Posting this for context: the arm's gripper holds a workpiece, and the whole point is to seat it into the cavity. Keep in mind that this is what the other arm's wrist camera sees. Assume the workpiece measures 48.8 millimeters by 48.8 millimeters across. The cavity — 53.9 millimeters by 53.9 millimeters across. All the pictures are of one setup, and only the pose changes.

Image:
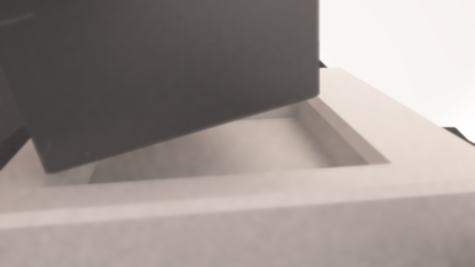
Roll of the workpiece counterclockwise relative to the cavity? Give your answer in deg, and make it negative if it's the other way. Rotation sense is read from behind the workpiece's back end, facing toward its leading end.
+15

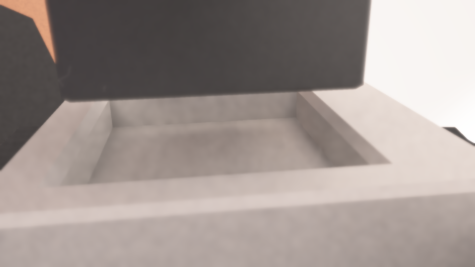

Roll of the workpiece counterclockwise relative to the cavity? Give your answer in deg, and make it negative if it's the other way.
0

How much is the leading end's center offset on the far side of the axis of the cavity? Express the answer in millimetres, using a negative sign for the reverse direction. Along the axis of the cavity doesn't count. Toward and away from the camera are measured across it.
0
